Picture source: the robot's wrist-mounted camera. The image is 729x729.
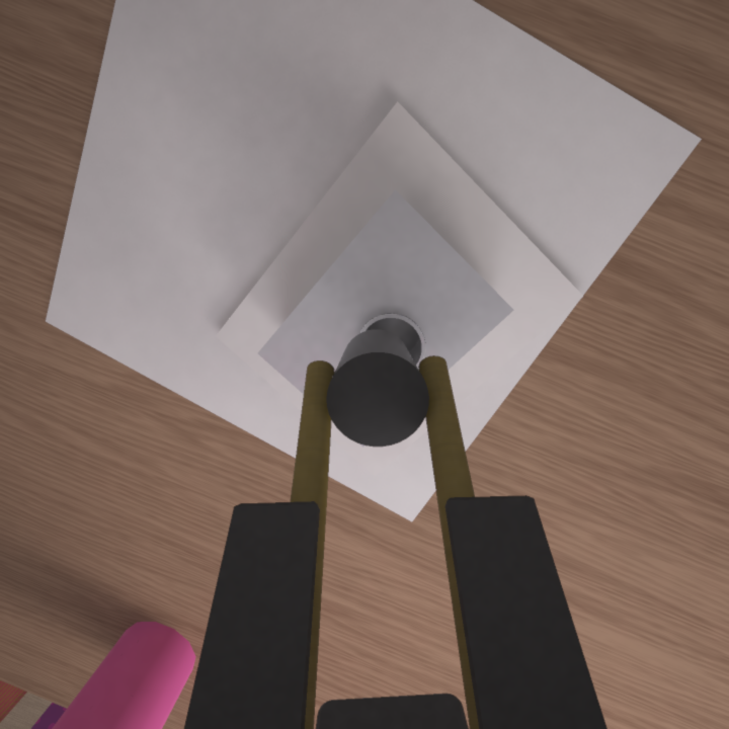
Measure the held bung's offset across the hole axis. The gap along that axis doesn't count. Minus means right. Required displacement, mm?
-4.0 mm

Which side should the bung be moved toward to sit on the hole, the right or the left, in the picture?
right

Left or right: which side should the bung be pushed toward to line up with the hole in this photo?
right

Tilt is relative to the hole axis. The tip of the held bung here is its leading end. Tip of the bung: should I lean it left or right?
Right.
